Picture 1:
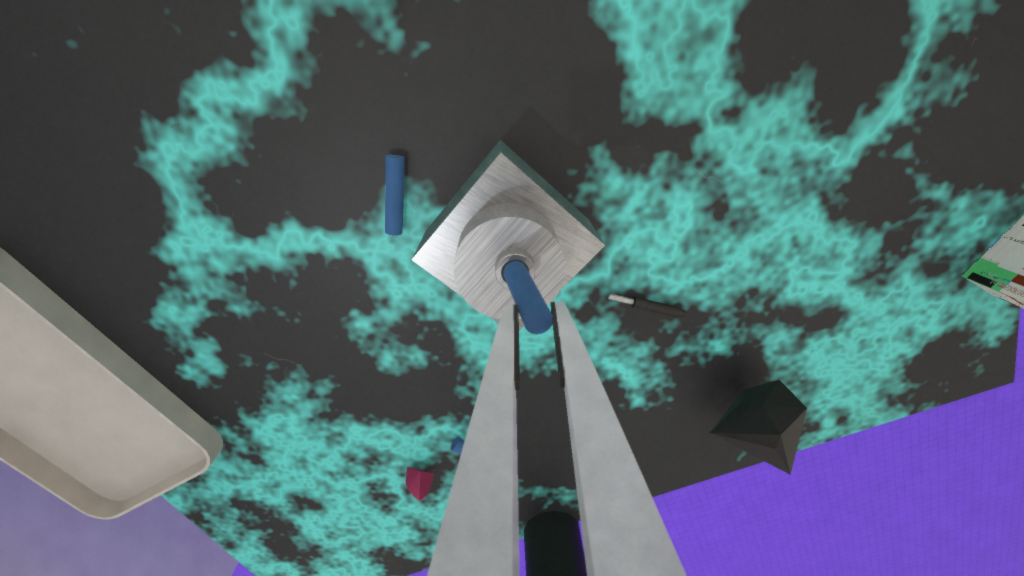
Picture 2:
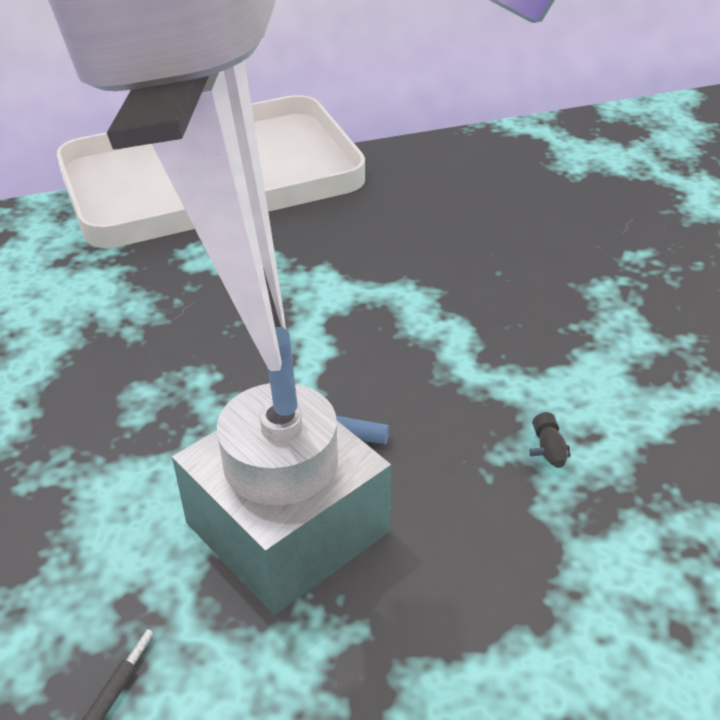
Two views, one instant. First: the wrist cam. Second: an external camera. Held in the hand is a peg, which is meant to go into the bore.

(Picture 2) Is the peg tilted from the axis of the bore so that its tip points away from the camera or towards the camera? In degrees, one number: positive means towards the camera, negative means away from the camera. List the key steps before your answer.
If it were straight, the peg would be seen about 46° from end-on
It's seen about 38° from end-on
Its rear end leans 46 - 38 = 8° towards the camera, so its tip points away from the camera
Answer: -8
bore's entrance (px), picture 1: [515, 272]
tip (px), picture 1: [515, 272]
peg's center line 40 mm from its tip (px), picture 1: [535, 313]
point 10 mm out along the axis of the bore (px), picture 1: [516, 282]
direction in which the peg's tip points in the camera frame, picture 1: [-0.18, -0.41, 0.89]
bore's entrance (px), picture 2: [280, 414]
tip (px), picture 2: [285, 405]
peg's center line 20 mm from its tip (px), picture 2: [281, 377]
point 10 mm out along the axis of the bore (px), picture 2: [278, 397]
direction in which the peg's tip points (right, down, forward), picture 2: [0.02, 0.64, 0.77]
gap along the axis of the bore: 4.9 mm
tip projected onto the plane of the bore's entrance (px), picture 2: [286, 414]
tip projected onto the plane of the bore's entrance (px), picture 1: [514, 267]
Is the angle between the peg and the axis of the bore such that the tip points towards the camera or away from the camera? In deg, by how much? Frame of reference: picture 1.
0°
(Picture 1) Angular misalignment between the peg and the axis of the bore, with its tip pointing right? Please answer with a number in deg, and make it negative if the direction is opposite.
-8
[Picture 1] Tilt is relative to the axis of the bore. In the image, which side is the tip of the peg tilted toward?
Left
